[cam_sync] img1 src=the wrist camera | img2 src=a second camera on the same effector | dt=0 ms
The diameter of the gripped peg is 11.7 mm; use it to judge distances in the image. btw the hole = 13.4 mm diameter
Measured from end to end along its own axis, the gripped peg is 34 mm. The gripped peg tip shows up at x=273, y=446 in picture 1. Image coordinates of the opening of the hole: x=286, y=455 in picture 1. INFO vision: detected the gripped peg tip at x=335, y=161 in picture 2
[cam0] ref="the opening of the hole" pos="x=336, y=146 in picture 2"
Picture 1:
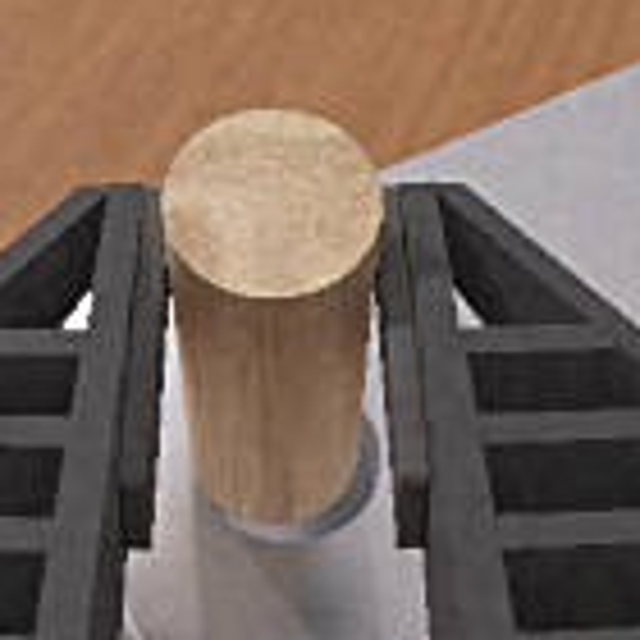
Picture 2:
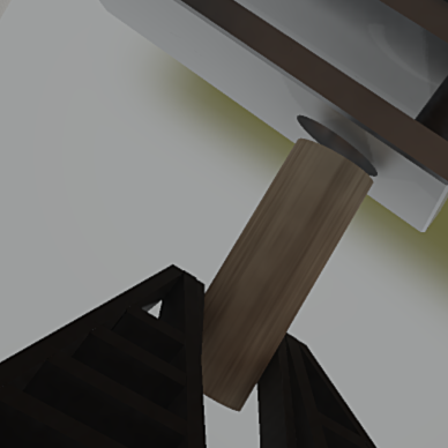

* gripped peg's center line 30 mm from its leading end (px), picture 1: x=272, y=237
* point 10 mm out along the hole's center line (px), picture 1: x=301, y=390
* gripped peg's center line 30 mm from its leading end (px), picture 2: x=218, y=357
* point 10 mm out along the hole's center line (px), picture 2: x=292, y=205
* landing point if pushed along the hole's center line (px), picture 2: x=343, y=151
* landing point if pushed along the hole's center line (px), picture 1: x=271, y=457
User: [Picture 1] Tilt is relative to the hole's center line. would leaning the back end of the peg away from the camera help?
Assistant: yes
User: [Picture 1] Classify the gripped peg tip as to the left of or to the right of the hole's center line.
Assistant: left
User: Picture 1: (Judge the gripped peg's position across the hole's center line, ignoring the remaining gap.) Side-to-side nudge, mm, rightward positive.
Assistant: 1 mm
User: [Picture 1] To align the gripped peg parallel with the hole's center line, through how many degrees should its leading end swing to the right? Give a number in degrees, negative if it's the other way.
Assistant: -5
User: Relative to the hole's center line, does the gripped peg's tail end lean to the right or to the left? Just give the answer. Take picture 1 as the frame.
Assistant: left
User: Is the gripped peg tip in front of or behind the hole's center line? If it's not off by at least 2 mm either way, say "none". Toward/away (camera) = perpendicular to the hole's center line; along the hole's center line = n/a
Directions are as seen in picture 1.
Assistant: none
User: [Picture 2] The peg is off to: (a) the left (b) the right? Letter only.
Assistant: b
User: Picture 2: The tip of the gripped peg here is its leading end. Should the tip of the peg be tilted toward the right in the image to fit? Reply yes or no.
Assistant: yes
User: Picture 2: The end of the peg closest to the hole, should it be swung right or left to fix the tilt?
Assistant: It should be swung right.
